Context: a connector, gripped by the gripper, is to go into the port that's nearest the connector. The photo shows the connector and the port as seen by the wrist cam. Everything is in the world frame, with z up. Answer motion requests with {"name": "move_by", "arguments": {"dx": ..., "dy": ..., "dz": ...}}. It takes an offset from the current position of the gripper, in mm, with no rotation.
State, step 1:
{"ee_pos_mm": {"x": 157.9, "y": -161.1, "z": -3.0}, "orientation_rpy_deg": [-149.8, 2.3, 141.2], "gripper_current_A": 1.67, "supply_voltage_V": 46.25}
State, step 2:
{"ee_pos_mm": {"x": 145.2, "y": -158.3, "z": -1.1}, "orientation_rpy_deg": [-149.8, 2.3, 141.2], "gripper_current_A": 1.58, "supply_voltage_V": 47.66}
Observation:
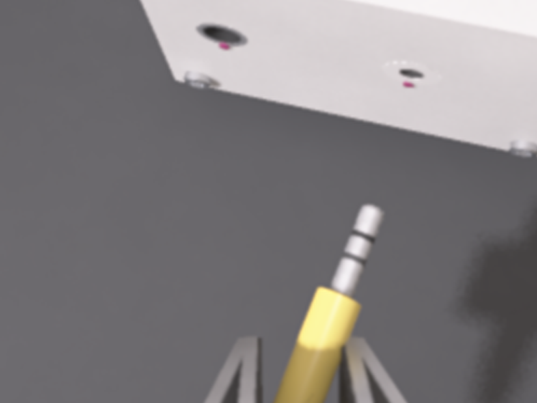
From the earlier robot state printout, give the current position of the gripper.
{"x": 145.2, "y": -158.3, "z": -1.1}

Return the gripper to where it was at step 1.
{"name": "move_by", "arguments": {"dx": 12.7, "dy": -2.8, "dz": -1.9}}

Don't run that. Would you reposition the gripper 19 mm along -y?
{"name": "move_by", "arguments": {"dx": 0.0, "dy": -19.0, "dz": 0.0}}
